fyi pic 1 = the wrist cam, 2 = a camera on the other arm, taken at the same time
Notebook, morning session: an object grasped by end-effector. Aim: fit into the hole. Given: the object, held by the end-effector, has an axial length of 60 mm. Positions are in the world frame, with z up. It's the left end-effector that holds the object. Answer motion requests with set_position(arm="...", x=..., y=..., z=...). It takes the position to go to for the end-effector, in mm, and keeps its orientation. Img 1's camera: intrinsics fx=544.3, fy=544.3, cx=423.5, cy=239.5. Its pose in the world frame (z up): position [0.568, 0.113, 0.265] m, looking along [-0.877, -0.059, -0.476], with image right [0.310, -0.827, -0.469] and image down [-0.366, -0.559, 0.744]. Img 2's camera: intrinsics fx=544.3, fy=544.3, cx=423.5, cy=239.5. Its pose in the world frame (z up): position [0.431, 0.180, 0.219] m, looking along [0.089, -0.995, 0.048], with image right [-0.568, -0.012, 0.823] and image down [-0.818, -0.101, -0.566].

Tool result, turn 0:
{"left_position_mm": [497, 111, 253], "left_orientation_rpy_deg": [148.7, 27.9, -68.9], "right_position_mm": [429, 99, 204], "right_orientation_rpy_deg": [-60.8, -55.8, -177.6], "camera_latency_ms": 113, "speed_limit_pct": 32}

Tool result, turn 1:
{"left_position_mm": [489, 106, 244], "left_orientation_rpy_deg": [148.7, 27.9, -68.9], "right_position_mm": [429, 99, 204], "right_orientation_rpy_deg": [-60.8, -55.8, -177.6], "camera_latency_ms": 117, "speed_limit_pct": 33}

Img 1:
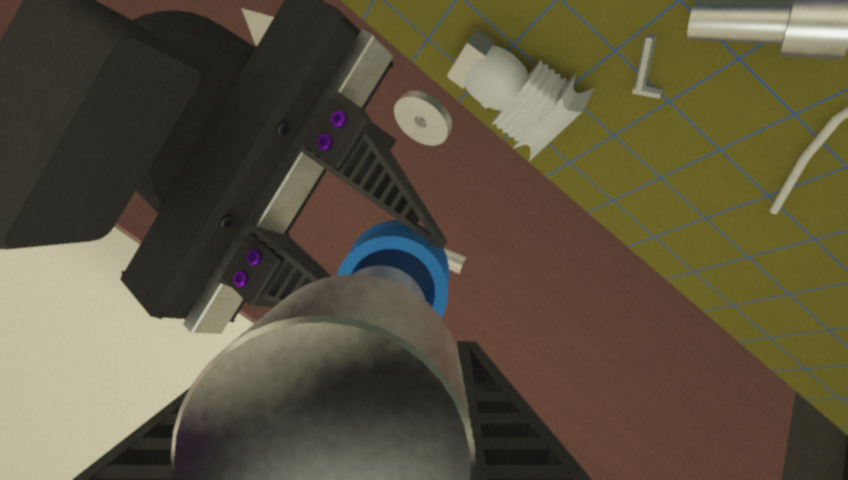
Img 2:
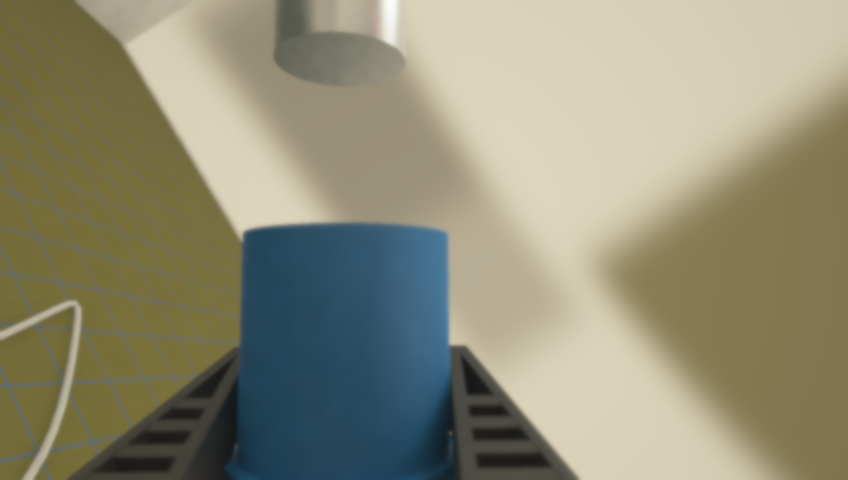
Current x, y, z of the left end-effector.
[489, 106, 244]
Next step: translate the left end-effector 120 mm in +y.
set_position(arm="left", x=489, y=226, z=244)
